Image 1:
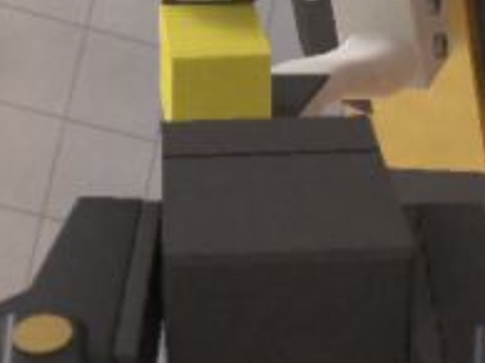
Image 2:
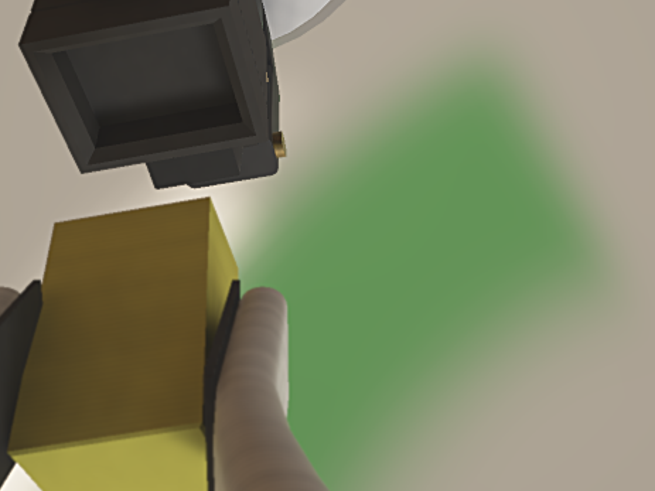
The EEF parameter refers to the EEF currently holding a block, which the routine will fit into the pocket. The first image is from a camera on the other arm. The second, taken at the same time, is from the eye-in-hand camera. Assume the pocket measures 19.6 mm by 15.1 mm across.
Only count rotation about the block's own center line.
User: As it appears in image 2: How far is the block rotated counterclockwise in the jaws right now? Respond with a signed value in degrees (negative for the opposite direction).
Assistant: 9.6
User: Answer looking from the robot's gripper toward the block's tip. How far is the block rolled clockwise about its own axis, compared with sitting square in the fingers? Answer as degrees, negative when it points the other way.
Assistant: -9.6
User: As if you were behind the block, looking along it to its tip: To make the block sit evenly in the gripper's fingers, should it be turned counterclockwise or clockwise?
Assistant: clockwise
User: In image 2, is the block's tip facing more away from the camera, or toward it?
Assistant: away
